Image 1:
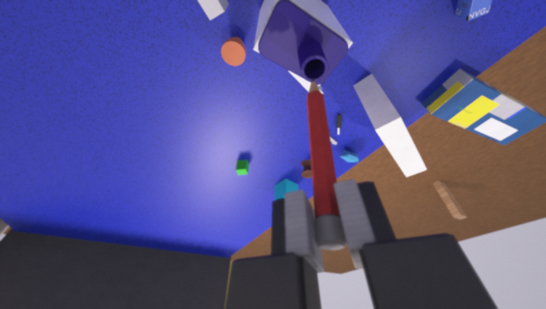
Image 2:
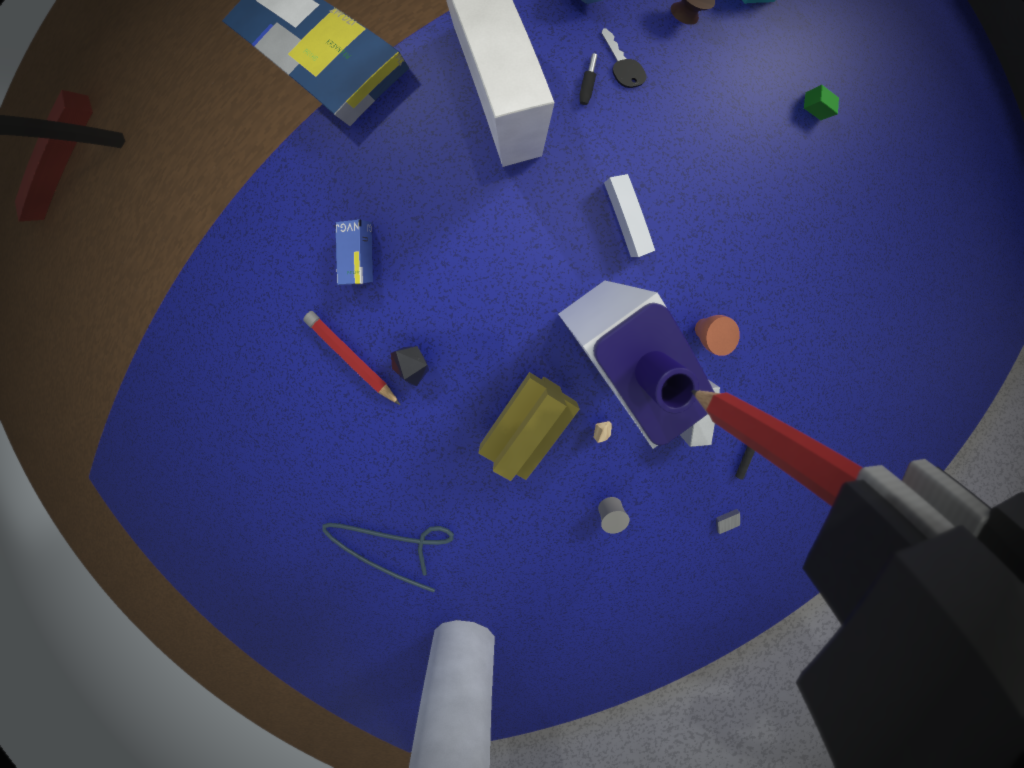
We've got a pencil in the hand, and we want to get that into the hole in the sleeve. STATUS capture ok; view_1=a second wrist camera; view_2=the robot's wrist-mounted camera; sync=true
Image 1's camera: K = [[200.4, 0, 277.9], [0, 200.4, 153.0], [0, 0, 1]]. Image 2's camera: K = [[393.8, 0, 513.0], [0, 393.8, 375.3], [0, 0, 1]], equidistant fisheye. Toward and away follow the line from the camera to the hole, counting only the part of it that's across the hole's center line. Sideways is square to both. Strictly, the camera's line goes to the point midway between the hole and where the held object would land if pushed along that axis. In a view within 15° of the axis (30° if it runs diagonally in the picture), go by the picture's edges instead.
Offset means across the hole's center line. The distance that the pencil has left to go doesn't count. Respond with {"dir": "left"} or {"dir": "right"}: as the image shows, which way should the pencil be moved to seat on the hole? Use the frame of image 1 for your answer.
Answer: {"dir": "right"}

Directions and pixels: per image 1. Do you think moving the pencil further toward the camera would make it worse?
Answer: No

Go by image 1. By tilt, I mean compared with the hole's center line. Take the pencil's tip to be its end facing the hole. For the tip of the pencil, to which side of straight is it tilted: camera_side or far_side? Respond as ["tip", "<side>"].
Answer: ["tip", "camera_side"]

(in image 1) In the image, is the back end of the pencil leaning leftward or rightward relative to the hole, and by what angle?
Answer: Leftward, 4°

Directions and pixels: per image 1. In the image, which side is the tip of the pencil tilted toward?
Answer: Right

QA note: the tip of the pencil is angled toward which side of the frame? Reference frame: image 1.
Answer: Right
